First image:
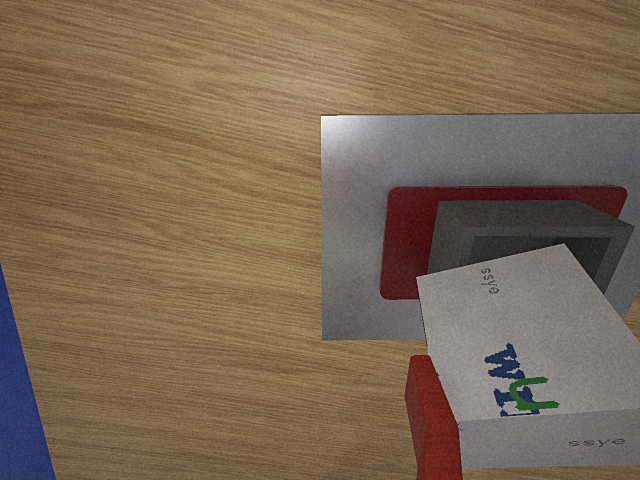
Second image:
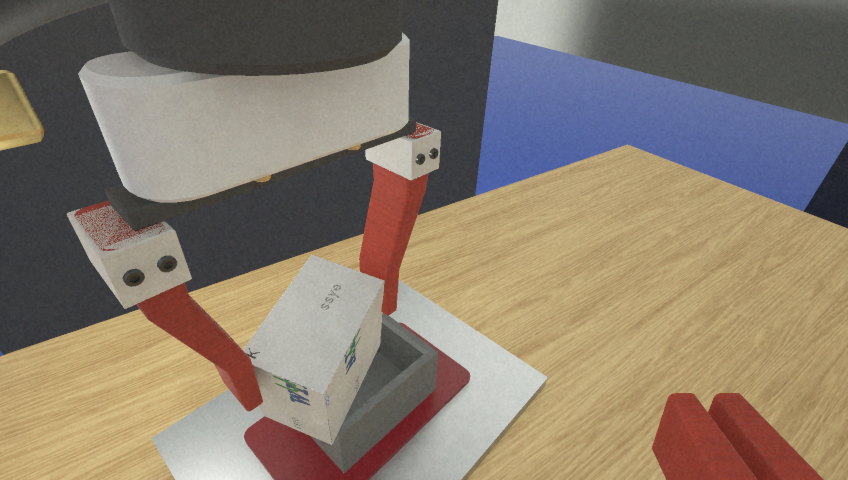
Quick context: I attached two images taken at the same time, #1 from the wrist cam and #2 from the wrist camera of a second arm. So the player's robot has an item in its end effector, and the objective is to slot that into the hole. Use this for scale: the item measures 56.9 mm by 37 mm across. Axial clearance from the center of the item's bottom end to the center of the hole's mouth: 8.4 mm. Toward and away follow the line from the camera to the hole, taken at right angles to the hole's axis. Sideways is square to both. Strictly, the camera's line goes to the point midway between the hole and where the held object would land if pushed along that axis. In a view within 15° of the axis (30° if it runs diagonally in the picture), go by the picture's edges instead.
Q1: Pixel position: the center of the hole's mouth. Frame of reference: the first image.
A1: (533,279)

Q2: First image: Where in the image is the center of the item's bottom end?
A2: (491,290)

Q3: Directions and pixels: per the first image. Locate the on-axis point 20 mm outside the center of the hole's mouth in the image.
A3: (562,305)

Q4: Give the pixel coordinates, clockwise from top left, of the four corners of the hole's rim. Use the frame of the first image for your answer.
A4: (477,240), (615,239), (583,313), (460,314)

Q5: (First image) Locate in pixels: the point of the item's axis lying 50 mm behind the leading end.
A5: (536,404)

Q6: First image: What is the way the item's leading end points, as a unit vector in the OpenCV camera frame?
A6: [0.12, -0.61, 0.78]

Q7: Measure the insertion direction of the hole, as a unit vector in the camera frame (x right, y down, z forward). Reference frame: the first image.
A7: [0.00, -0.43, 0.90]

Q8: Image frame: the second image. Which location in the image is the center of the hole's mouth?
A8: (361,361)

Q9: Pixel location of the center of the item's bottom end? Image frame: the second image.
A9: (325,377)

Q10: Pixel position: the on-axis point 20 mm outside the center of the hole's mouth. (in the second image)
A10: (359,337)

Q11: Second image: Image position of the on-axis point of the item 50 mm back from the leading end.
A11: (318,329)

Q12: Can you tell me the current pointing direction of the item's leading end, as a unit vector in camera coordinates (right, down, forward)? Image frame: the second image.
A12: [-0.11, 0.66, 0.75]

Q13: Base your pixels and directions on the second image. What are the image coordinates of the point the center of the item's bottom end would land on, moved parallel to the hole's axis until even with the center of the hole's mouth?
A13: (327,387)

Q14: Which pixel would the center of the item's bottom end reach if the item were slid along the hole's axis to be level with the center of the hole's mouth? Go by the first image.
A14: (482,280)

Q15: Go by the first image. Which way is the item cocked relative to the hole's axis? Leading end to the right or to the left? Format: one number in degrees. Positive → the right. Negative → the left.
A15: 14

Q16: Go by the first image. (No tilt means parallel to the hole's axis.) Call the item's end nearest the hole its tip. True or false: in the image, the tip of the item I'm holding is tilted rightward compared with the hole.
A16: True

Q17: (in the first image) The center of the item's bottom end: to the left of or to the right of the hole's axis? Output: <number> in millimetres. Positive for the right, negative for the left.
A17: -16.7

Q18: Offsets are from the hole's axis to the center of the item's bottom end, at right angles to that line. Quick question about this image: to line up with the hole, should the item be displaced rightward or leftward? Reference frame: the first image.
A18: It should be displaced rightward.

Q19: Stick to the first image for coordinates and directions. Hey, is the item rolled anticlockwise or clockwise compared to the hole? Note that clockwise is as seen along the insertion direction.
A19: Anticlockwise

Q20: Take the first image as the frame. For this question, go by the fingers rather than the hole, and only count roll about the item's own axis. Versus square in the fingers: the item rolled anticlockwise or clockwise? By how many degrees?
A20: Anticlockwise, 25°

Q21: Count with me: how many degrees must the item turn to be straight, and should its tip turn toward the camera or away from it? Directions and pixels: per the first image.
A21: 3 degrees, away from the camera.

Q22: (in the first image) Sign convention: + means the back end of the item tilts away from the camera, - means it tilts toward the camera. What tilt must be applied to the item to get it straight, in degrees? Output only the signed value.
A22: -3
